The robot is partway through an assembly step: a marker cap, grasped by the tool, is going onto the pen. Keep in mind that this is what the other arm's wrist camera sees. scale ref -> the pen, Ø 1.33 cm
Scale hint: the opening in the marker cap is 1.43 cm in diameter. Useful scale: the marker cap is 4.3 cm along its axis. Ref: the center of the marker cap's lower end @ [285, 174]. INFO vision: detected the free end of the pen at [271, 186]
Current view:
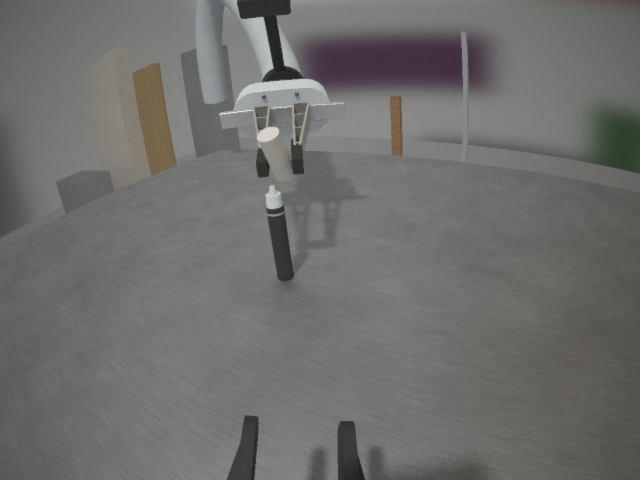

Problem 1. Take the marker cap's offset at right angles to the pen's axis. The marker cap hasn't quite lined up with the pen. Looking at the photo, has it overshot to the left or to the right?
It has overshot to the right.
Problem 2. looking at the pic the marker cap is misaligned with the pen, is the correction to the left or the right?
to the left
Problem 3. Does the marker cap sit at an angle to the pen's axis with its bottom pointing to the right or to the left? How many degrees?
Right, 12.5 degrees
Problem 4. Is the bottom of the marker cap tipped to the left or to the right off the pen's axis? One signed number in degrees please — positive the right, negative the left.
12.5
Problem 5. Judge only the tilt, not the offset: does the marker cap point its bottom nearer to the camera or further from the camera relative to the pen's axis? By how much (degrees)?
Further, 27.5 degrees
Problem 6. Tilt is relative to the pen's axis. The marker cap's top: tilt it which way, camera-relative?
Away from the camera.
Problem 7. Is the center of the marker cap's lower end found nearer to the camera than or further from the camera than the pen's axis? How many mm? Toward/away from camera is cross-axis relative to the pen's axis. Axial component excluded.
Hard to tell from this view: probably between 7.0 mm further and 19.0 mm further. A closer look or another angle would help.
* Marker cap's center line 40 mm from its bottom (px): [269, 136]
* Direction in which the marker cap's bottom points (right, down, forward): [0.22, 0.54, 0.81]
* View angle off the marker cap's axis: 48.4 degrees
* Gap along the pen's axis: 5.3 mm
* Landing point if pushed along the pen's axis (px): [285, 180]
